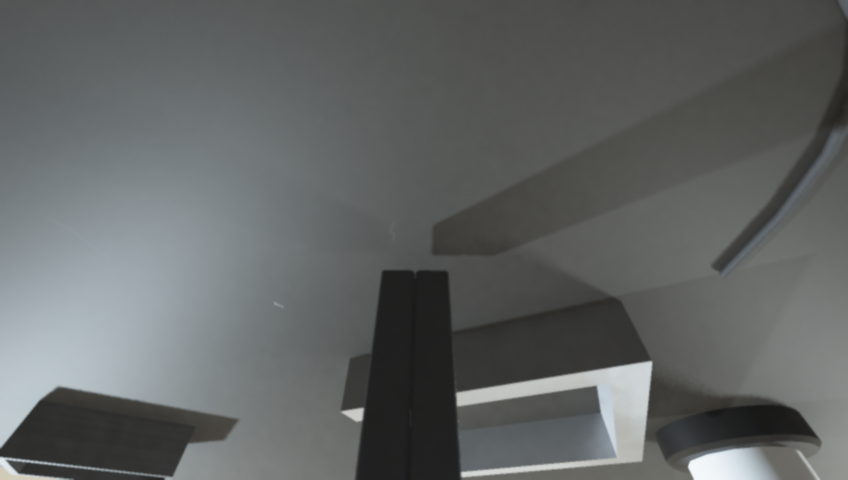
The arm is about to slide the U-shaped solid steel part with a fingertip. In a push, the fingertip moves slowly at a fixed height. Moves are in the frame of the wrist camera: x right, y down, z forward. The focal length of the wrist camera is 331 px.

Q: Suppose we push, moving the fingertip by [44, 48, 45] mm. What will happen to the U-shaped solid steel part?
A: It slides along with almost no turn.
